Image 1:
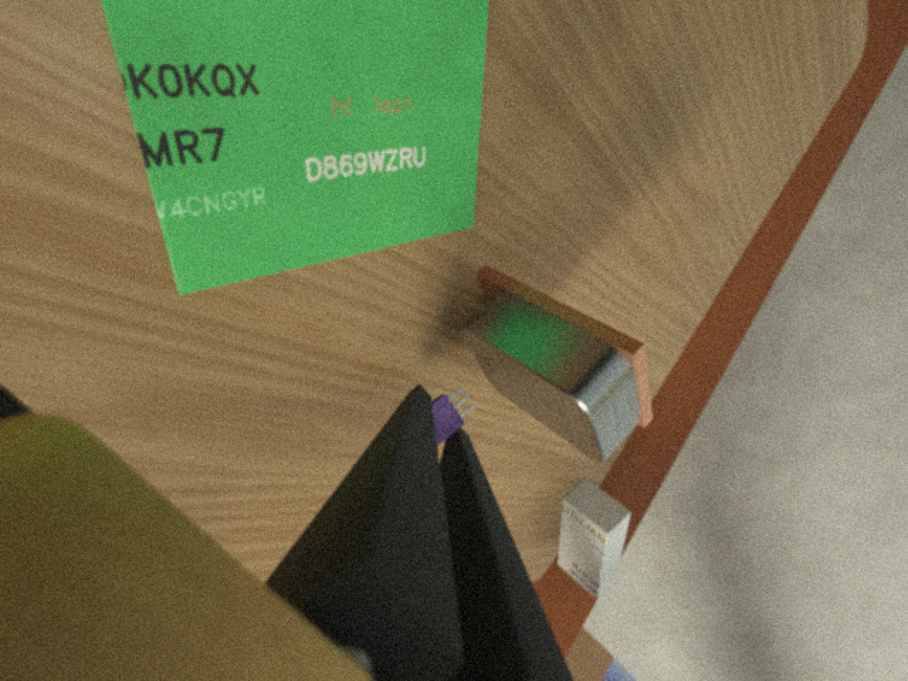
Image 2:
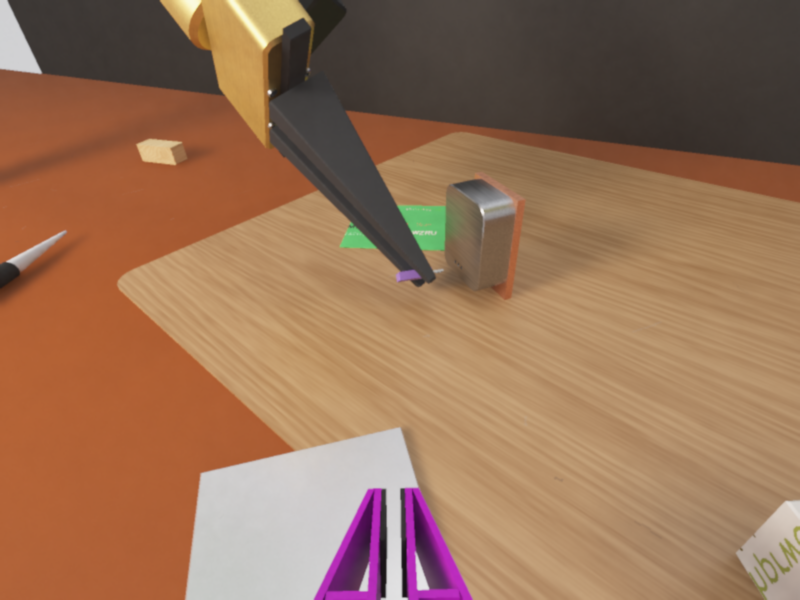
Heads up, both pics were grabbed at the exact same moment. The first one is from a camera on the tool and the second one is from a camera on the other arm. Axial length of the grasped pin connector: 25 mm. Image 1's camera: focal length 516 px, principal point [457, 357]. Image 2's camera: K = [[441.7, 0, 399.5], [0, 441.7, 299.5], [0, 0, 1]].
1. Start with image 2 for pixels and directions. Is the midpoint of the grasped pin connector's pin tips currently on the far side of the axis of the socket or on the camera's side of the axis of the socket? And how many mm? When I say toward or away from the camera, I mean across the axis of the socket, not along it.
Camera's side, 3 mm

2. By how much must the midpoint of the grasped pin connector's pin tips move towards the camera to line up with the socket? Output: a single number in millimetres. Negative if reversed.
-3
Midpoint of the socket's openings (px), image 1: [488, 364]

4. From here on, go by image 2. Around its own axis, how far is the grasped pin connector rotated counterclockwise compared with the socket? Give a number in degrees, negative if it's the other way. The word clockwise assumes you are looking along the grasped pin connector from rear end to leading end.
40

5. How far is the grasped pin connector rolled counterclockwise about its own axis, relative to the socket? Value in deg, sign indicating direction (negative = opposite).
40
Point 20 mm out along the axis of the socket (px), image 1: [446, 407]
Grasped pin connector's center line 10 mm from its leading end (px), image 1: [444, 415]
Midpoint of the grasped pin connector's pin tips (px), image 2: [441, 270]
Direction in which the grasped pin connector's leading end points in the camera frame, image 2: [0.98, -0.16, 0.13]
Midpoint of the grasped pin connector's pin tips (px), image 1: [468, 396]
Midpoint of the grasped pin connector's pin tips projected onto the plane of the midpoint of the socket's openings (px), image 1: [493, 371]
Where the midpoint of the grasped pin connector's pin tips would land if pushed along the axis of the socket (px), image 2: [460, 265]

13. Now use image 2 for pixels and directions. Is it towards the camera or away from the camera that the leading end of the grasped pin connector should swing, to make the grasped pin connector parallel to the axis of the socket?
Away

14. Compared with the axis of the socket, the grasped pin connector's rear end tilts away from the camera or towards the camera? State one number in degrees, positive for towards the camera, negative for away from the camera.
-10

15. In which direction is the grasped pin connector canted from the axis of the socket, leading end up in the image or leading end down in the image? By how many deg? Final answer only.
Down, 7°

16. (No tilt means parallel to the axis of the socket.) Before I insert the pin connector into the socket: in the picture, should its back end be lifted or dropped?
Dropped
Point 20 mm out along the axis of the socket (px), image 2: [426, 272]
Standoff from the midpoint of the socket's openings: 12 mm
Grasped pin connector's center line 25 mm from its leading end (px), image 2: [398, 277]
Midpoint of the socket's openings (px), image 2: [458, 264]

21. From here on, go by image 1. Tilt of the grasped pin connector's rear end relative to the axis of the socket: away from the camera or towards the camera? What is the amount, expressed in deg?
Towards, 9°

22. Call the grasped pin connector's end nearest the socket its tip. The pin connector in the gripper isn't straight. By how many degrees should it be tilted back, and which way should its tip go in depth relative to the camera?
9°, tip toward the camera
